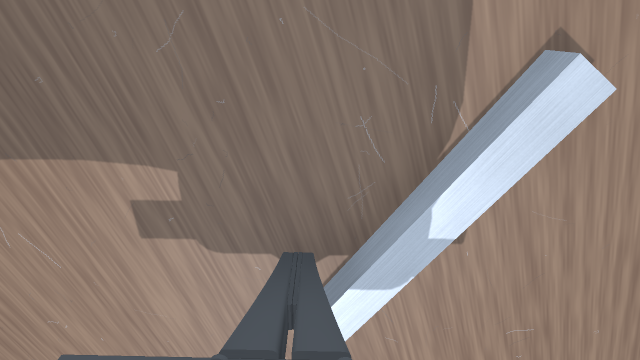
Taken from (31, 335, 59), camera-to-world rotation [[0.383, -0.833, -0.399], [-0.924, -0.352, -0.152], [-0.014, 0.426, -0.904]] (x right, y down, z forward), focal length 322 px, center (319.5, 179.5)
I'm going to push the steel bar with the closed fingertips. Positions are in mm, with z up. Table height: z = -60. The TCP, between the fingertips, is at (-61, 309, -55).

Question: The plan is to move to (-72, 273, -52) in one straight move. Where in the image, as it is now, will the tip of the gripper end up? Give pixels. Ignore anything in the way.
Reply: (362, 309)

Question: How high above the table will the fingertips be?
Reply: 8 mm

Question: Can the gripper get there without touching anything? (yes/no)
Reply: no

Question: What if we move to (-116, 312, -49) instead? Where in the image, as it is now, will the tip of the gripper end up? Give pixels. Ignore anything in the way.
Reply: (252, 350)
